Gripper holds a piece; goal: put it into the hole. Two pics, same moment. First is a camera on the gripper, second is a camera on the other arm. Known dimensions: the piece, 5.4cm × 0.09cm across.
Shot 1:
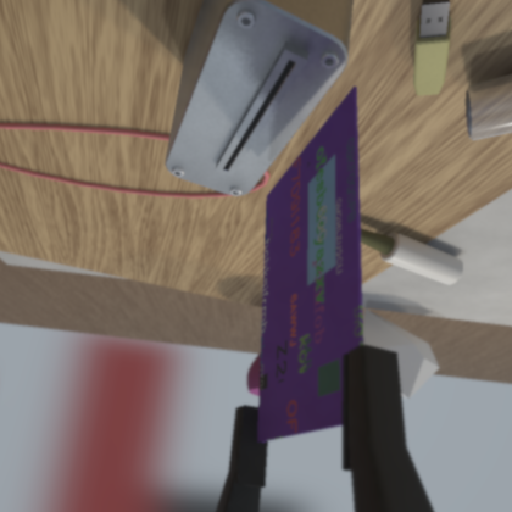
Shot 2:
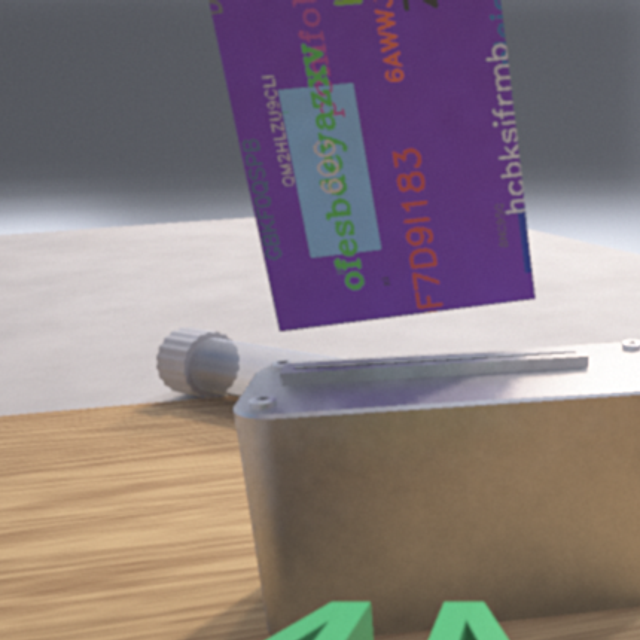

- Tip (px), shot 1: [304, 149]
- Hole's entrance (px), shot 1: [253, 124]
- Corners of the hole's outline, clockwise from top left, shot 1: [288, 62], [294, 64], [228, 170], [223, 168]
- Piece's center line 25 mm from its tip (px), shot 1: [303, 222]
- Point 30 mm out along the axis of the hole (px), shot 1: [240, 213]
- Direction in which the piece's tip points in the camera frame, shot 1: [0.02, -0.96, 0.28]
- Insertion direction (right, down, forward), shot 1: [0.11, -0.97, 0.23]
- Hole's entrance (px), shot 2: [438, 359]
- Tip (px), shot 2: [410, 315]
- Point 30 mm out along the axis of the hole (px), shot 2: [428, 204]
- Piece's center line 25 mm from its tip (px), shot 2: [390, 194]
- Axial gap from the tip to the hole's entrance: 6 mm
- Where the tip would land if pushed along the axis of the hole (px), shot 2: [412, 341]
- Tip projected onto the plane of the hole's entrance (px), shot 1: [306, 133]
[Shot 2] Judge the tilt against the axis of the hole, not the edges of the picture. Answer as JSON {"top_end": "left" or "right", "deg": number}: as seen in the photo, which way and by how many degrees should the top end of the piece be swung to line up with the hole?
{"top_end": "right", "deg": 4.9}
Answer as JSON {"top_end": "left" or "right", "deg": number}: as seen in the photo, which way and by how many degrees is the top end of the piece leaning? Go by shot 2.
{"top_end": "left", "deg": 4.9}
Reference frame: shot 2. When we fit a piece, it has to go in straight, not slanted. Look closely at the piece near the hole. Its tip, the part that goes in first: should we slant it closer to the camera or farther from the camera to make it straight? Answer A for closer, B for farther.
B
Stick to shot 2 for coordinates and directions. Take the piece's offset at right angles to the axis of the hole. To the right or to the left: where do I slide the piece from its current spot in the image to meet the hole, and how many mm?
To the right, 5 mm
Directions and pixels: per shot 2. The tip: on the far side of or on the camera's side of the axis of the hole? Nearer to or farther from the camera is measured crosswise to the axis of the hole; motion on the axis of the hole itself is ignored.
Far side
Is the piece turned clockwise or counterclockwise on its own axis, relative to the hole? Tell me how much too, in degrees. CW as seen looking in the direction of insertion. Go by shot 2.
Clockwise, 1.5°
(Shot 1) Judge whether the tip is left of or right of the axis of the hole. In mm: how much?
Right, 16 mm
